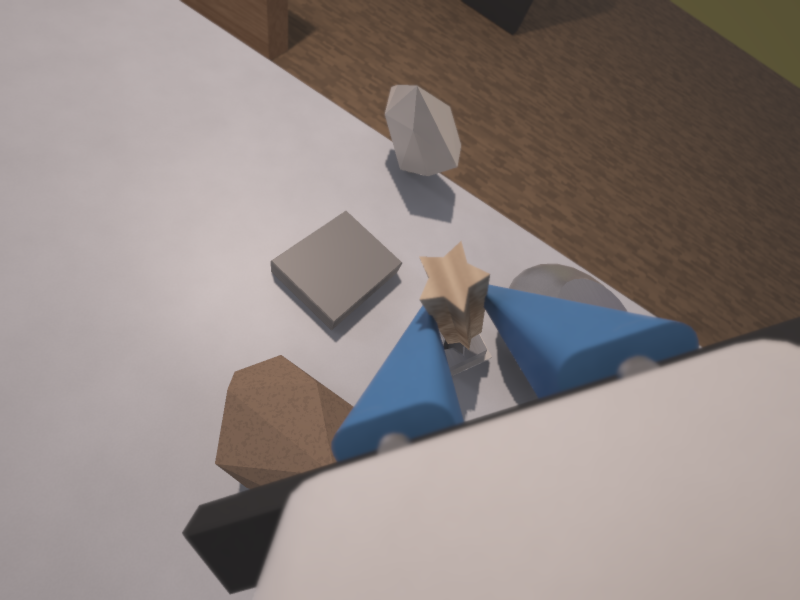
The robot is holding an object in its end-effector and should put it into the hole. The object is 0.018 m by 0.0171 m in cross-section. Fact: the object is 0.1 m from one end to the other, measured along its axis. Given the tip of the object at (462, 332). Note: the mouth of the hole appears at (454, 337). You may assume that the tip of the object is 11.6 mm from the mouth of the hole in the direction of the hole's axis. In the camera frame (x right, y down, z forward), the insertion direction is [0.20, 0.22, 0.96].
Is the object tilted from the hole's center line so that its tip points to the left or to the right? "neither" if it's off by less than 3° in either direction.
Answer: neither

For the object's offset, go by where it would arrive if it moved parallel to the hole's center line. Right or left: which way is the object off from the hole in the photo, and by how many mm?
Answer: Right, 4.8 mm

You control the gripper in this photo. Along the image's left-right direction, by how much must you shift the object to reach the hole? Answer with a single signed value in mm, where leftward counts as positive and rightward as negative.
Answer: +4.8 mm

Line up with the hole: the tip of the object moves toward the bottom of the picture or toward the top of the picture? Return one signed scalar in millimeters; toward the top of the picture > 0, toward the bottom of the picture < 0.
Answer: -1.0

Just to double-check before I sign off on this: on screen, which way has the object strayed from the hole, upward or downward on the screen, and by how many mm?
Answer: Upward, 1.0 mm

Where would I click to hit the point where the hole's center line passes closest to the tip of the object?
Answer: (453, 335)

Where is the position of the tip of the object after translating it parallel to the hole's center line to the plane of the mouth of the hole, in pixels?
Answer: (463, 335)

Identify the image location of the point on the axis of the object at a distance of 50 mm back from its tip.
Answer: (458, 314)

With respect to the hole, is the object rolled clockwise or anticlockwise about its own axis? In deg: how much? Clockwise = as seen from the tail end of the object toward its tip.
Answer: Clockwise, 7°

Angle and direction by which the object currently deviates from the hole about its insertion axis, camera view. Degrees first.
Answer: 7° clockwise

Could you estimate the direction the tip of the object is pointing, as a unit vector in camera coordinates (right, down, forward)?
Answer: [0.20, 0.22, 0.96]

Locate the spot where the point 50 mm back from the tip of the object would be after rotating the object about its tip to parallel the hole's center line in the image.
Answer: (458, 314)

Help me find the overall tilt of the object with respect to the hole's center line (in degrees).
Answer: 0°
